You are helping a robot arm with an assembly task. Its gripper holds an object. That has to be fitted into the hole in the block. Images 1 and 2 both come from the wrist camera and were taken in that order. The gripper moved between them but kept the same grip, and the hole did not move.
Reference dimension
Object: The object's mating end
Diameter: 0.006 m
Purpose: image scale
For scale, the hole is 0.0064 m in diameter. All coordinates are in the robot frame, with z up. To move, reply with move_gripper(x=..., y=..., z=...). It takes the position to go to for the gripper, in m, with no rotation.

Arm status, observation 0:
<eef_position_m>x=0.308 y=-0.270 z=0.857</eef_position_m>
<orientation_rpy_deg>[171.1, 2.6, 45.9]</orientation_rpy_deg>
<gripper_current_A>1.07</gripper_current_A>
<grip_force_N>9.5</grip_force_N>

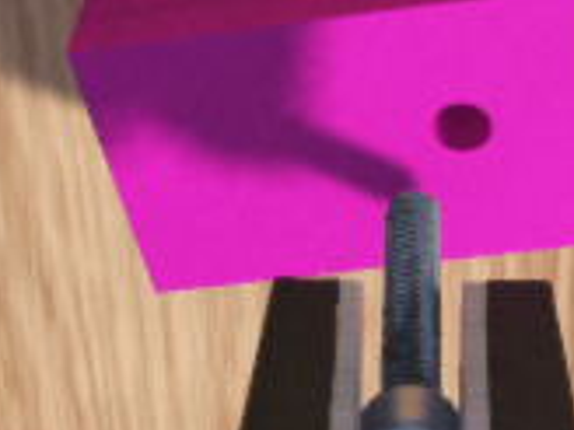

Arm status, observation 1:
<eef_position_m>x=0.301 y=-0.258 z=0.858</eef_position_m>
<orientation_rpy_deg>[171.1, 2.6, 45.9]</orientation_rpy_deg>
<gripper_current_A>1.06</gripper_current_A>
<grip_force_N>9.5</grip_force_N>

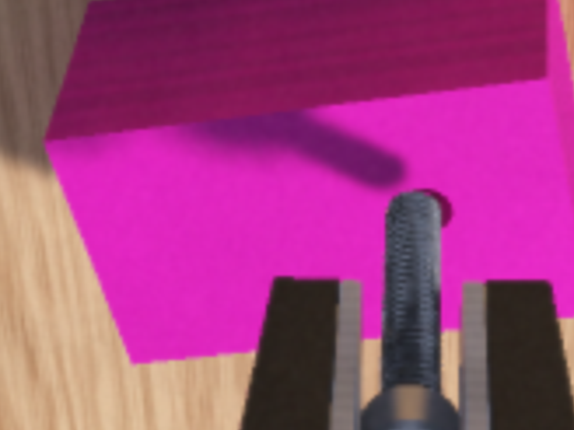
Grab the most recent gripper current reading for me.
1.06 A
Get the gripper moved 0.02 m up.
move_gripper(x=0.301, y=-0.258, z=0.878)
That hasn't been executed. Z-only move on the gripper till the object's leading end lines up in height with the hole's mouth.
move_gripper(x=0.301, y=-0.258, z=0.854)
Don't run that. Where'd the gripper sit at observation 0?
x=0.308 y=-0.270 z=0.857
